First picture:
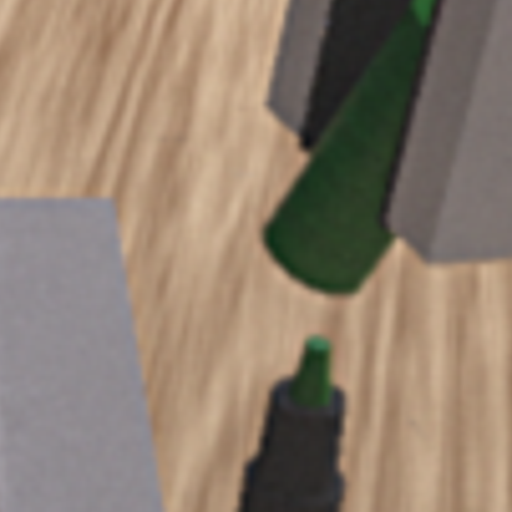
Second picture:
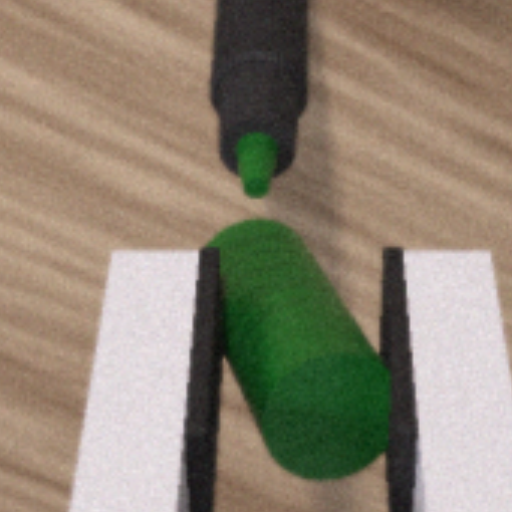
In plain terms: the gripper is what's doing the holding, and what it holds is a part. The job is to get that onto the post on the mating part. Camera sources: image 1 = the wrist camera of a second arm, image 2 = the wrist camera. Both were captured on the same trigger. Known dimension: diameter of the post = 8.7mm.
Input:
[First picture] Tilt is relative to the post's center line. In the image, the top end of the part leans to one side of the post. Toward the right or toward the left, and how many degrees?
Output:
Toward the right, 21°
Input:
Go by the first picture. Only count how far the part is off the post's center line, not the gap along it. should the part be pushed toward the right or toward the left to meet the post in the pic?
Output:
toward the right
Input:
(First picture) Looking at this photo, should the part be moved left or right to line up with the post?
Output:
It should be moved right.
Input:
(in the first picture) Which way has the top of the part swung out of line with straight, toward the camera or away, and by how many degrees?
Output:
Toward the camera, 3°
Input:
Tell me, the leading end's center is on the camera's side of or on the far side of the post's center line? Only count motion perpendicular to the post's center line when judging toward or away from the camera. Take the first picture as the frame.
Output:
Camera's side
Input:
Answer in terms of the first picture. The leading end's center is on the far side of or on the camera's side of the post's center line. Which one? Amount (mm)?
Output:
1.3 mm to the camera's side
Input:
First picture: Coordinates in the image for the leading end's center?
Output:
(311, 258)
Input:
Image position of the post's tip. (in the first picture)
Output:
(318, 342)
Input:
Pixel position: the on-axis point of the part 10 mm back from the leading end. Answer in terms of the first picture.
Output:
(363, 183)
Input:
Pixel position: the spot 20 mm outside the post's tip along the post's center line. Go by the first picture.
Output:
(349, 165)
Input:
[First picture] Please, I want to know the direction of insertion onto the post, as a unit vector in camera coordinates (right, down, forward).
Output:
[-0.05, 0.85, 0.52]
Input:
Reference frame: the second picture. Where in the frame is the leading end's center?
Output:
(253, 273)
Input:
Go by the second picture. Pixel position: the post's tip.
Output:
(255, 188)
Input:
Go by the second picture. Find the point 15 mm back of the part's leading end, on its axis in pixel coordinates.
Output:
(290, 341)
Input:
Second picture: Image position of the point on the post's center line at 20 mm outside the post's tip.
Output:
(251, 326)
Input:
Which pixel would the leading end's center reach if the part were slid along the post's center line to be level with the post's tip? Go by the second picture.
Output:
(255, 208)
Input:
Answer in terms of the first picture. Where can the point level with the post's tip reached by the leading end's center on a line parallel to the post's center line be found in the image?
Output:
(296, 345)
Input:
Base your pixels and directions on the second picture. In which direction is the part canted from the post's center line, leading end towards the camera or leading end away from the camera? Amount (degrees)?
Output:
17° away
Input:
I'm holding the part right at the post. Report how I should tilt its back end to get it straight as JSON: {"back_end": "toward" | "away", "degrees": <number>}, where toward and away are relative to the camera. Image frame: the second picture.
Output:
{"back_end": "away", "degrees": 17}
